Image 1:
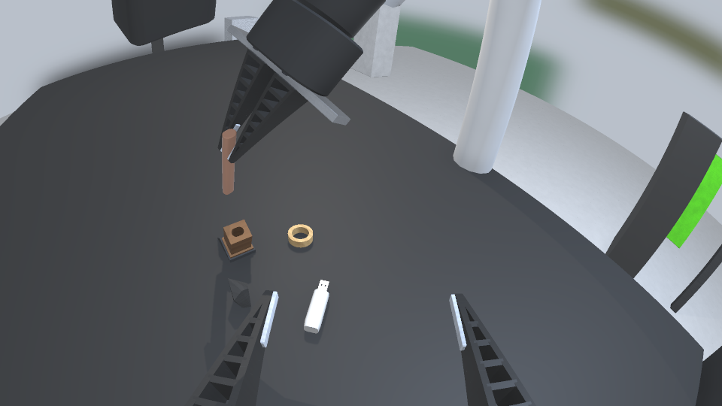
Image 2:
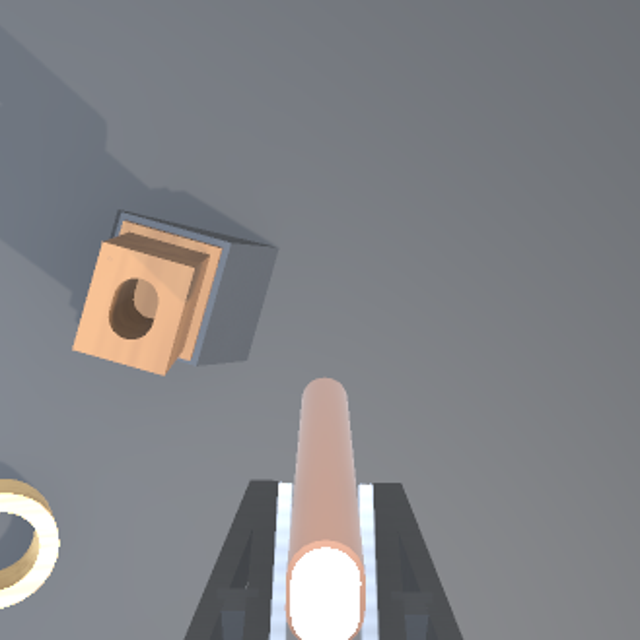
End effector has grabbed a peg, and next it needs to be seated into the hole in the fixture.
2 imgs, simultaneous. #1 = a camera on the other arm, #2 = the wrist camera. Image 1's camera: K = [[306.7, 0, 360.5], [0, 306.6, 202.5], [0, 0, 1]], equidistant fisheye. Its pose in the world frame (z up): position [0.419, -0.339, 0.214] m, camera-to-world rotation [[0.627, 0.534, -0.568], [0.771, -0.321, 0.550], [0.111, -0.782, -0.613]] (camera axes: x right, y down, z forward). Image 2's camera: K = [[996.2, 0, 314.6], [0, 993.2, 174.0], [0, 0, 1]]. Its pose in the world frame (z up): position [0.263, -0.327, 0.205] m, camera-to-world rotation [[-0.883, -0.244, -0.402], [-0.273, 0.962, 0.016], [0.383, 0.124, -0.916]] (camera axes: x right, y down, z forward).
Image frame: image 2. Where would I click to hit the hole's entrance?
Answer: (133, 308)

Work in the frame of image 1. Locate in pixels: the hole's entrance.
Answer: (237, 231)

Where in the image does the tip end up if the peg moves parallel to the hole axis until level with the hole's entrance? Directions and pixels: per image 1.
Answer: (228, 194)

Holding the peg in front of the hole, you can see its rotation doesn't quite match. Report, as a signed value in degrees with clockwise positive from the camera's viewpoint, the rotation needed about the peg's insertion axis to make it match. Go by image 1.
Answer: +14.9 degrees

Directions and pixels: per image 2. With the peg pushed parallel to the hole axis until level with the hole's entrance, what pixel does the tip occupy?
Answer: (324, 398)

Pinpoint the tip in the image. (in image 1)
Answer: (228, 190)

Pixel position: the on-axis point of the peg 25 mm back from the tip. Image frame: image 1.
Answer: (228, 175)

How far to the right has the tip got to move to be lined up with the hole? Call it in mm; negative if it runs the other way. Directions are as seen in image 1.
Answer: +9.3

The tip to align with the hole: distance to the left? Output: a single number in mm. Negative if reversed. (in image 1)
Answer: -9.3

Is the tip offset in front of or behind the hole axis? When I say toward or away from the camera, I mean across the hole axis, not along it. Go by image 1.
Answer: Behind

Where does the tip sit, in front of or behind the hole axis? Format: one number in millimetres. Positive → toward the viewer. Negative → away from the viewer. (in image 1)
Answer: -40.2

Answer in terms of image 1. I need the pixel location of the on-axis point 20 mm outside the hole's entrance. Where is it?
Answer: (237, 222)

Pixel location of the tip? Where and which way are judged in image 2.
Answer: (324, 408)

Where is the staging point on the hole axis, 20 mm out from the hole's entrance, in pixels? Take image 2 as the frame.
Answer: (111, 325)

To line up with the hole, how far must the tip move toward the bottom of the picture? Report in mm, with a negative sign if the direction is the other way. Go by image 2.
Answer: -17.6

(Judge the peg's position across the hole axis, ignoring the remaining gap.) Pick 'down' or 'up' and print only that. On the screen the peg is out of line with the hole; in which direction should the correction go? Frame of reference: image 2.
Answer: up

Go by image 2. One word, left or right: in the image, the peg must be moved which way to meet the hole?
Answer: left
